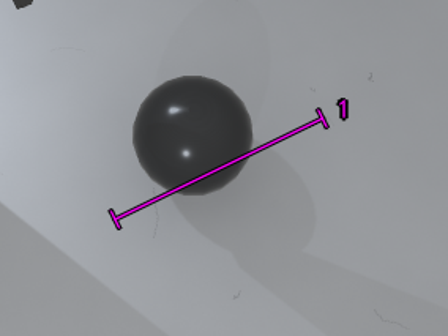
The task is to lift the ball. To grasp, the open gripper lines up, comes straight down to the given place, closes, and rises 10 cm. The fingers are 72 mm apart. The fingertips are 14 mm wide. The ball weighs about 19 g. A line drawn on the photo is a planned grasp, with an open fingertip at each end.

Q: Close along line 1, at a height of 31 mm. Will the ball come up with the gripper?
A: No
